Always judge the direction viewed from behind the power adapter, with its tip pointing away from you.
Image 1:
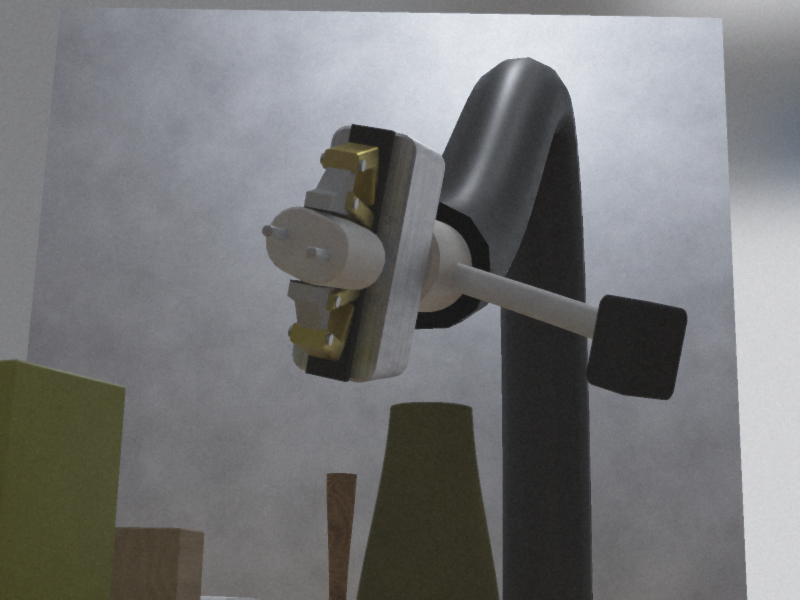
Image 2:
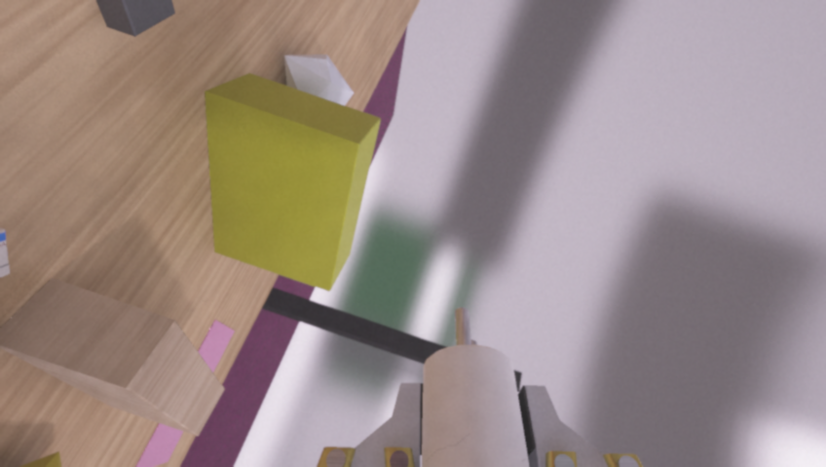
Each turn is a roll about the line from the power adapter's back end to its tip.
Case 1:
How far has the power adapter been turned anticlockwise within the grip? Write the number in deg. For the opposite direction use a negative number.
14

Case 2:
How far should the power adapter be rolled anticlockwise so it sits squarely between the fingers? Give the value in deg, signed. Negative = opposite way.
-14
